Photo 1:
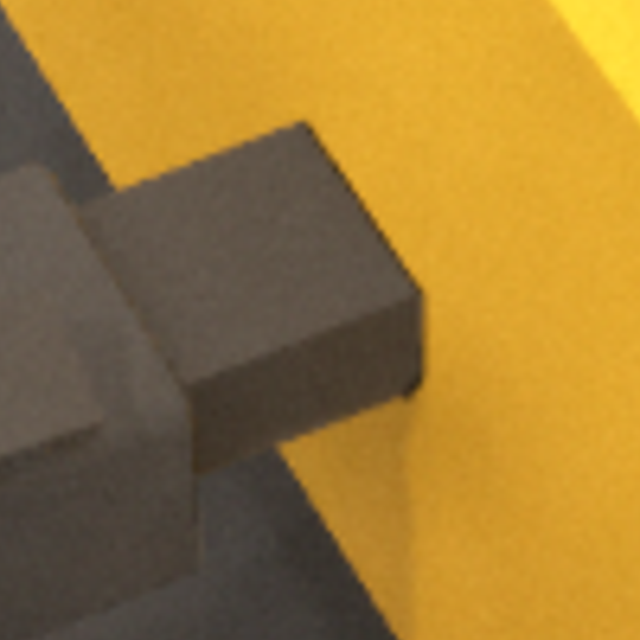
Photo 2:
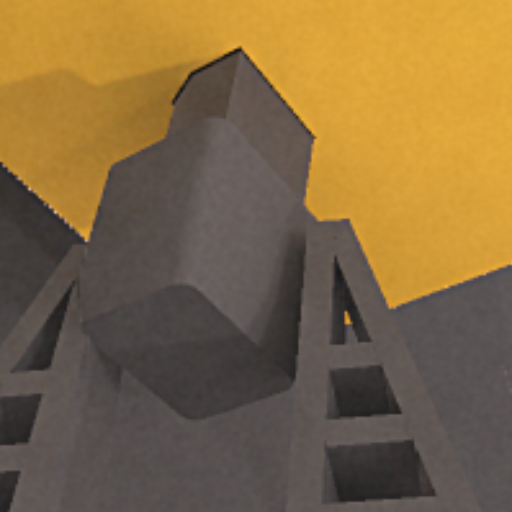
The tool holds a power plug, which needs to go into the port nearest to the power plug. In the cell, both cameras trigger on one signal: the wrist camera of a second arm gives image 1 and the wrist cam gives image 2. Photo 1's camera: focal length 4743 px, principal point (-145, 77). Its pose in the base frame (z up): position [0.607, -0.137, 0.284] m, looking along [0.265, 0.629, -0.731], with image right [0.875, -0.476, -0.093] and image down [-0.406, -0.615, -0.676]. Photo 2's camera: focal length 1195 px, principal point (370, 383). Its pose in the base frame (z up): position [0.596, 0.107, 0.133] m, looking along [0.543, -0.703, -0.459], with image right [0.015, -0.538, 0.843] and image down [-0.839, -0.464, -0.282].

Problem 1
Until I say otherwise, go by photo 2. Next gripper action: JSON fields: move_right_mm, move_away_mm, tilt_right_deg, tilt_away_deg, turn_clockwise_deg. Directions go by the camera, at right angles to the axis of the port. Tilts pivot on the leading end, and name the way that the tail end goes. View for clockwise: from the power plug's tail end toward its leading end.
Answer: {"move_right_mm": -0.1, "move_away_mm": 0.2, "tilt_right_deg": 0, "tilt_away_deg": 0, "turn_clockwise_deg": 0}
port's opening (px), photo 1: (365, 272)
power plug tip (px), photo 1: (362, 271)
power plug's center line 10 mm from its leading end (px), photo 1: (216, 327)
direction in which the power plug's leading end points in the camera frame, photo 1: [0.92, -0.34, 0.20]
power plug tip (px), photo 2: (239, 114)
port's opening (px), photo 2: (238, 114)
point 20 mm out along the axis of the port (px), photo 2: (214, 224)
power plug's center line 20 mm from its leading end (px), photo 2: (216, 224)
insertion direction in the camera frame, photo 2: [0.07, -0.79, 0.61]
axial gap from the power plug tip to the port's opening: 0.2 mm
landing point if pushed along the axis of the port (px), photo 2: (239, 113)
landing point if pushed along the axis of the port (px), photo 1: (364, 270)
